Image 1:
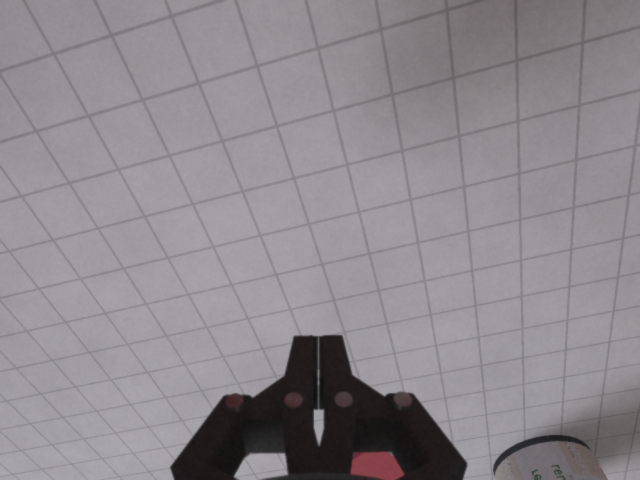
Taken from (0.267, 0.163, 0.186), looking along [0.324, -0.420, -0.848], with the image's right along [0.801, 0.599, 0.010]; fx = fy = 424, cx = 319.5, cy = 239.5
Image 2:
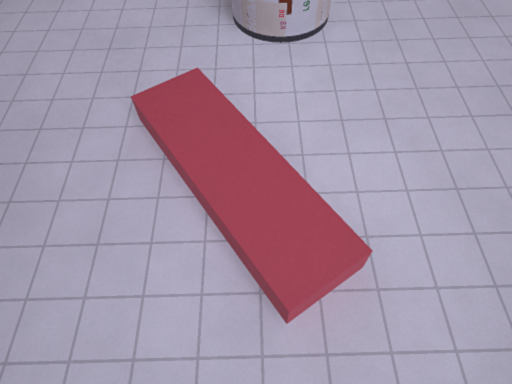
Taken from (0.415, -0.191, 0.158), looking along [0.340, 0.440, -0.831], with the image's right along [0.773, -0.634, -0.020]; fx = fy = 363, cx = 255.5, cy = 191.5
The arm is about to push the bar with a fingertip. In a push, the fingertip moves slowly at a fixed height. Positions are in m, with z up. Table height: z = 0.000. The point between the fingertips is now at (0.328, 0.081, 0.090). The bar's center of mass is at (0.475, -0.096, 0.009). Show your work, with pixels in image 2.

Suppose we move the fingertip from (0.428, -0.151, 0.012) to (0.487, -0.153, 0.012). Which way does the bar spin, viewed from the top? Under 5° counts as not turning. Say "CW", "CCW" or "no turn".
Center of mass: (234, 172)
Path: (223, 314) to (331, 232)
Looking along the push, its line passes 0.056 m right of the center of mass.
Pushing on the right turns it counterclockwise.
Answer: CCW
